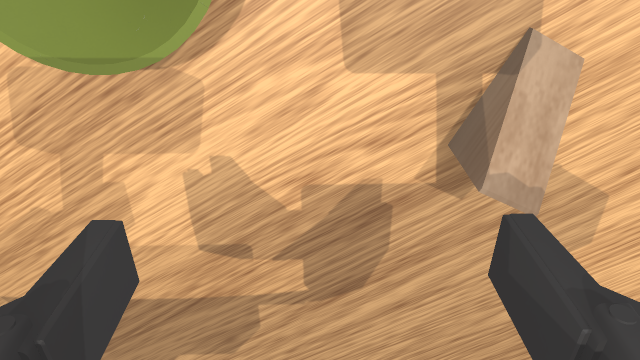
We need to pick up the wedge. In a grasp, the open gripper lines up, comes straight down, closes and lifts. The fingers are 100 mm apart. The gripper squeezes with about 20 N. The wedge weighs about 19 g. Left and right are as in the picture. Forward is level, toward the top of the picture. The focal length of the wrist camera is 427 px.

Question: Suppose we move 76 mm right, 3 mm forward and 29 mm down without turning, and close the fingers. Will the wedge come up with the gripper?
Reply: No

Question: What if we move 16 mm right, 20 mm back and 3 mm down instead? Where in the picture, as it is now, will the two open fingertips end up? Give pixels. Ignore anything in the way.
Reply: (202, 296) and (527, 290)

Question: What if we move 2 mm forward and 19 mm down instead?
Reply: (152, 206) and (473, 201)

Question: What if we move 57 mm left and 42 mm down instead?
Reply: (13, 178) and (293, 174)
